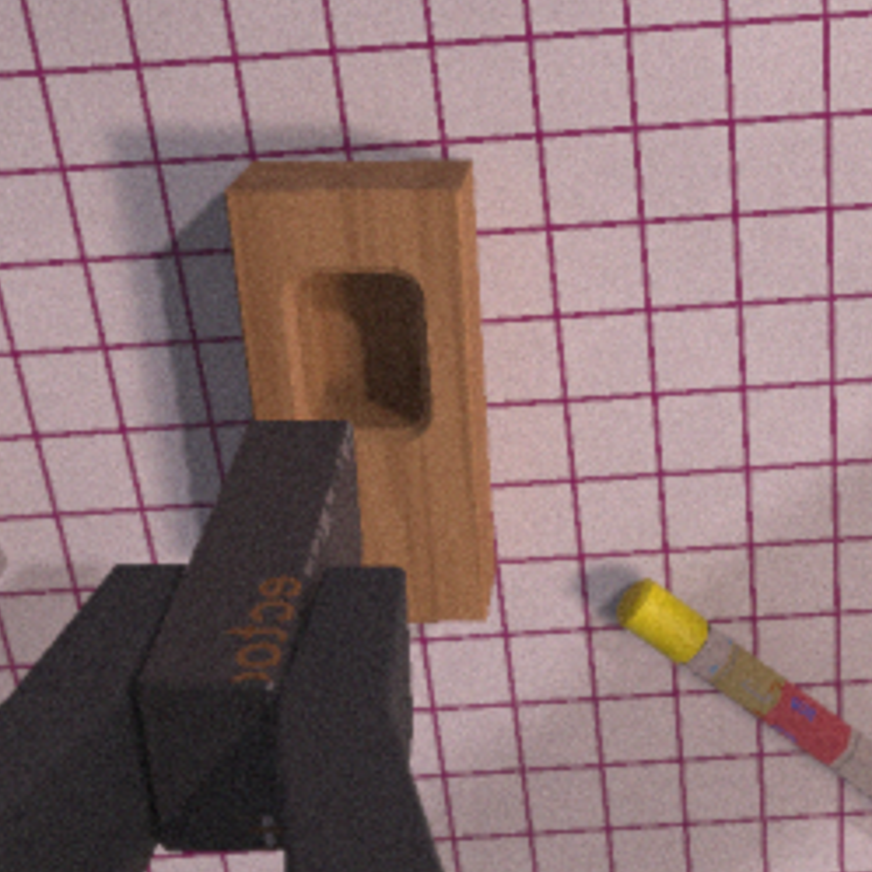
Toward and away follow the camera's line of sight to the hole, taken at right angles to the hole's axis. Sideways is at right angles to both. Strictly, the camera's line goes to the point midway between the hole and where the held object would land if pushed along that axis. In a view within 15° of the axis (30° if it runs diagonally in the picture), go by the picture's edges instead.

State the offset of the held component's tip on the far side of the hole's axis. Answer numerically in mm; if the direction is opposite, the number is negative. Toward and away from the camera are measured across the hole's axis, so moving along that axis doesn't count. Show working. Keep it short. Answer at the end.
Tip at [306, 490], hole at [358, 357]
Gap along the axis ≈ 37.7 mm
Pushed straight in, it lands at [358, 375]
Its miss has a component of 16.7 px farther from the camera
Scale that way ≈ 6.33 px/mm
Offset = 16.7 / 6.33 = 2.6 mm
=> +2.6
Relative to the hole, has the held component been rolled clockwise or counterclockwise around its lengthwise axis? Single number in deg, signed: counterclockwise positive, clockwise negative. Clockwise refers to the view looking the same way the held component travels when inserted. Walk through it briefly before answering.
Across its tip, its midline runs from [258, 491] to [354, 490]
Matched to the hole, that would run from [258, 492] to [354, 489]
So it's rolled about 2° clockwise
=> -2
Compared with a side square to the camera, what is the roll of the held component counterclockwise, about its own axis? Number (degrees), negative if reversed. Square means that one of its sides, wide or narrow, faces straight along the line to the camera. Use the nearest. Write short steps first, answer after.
Across its tip, its midline runs from [258, 491] to [354, 490]
Square to the camera, that would run from [259, 477] to [353, 504]
So it's rolled about 20° counterclockwise
=> +20
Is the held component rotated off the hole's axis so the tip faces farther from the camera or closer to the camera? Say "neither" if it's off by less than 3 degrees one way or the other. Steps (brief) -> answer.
Tip at [306, 490]
50 mm back along its center line: [221, 759]
If it were straight, that would be at [196, 735]
The difference has a component of 14.7 px farther from the camera
At about 8.94 px/mm, that's 14.7 / 8.94 = 1.6 mm
Its rear end leans asin(1.6 / 50) = 2° that way, so its tip points closer to the camera
=> neither
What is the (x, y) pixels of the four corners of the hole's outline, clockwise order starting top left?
[290, 277], [411, 276], [423, 432], [308, 434]
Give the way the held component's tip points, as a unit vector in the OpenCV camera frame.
[-0.05, -0.46, 0.89]
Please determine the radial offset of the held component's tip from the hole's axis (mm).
2.8 mm
